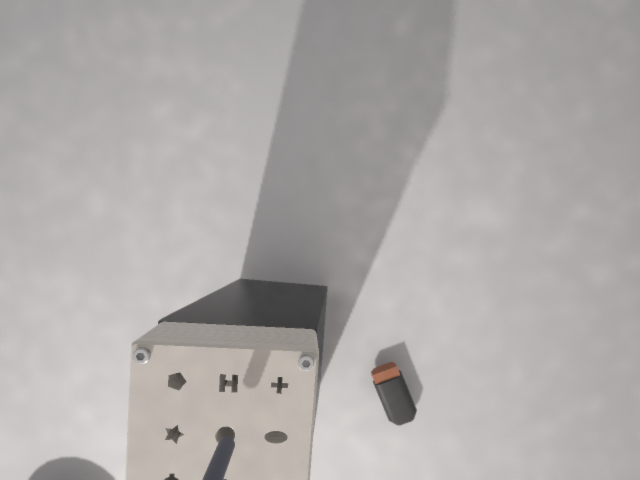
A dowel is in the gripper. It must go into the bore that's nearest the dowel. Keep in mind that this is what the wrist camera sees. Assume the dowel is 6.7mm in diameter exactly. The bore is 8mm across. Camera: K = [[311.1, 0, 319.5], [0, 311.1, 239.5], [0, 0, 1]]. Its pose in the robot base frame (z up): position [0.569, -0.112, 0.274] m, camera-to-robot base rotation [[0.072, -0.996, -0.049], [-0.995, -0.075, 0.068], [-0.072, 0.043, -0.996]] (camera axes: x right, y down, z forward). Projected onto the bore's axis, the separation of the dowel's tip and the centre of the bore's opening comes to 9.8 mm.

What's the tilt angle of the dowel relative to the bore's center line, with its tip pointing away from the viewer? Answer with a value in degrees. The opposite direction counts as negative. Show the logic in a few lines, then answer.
Tip at x=226, y=445
10 mm back along its center line: x=219, y=463
If it were straight, that would be at x=220, y=464
The difference has a component of 0.5 px toward the viewer
At about 2.66 px/mm, that's 0.5 / 2.66 = 0.2 mm
Its rear end leans asin(0.2 / 10) = 1° that way, so its tip points away from the viewer
So: 1

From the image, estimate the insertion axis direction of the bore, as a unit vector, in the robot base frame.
[0.00, 0.13, -0.99]

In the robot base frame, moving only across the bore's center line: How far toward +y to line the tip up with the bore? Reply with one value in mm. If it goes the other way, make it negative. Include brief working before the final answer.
Move to the right ≈ -1.7 mm, along [-0.26, -0.96, -0.13]
Move away from the viewer ≈ 3.7 mm, along [-0.97, 0.26, 0.03]
y: -1.7 × -0.96 + 3.7 × 0.26 = 2.6 mm
So: 2.6

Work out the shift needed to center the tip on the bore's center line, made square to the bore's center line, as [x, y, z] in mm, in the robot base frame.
[-3.2, 2.6, 0.3]

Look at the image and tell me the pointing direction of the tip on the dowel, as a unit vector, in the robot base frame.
[-0.03, 0.10, -0.99]

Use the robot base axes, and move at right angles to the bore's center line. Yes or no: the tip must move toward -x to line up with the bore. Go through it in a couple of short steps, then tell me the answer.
Move to the right ≈ -1.7 mm, along [-0.26, -0.96, -0.13]
Move away from the viewer ≈ 3.7 mm, along [-0.97, 0.26, 0.03]
x: -1.7 × -0.26 + 3.7 × -0.97 = -3.1 mm
So: yes

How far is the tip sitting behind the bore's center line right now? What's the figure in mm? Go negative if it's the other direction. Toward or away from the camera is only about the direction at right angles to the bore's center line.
-3.7

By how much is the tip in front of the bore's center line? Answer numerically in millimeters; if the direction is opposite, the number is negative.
3.7

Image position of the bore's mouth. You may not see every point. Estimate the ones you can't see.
x=225, y=435

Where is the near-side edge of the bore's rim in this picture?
x=228, y=427

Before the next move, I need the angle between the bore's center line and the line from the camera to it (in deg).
36 degrees

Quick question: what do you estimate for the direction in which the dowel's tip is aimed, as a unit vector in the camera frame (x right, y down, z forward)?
[-0.03, -0.02, 1.00]

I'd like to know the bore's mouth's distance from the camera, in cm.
16.3 cm

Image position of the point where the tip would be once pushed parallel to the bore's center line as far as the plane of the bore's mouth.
x=232, y=428
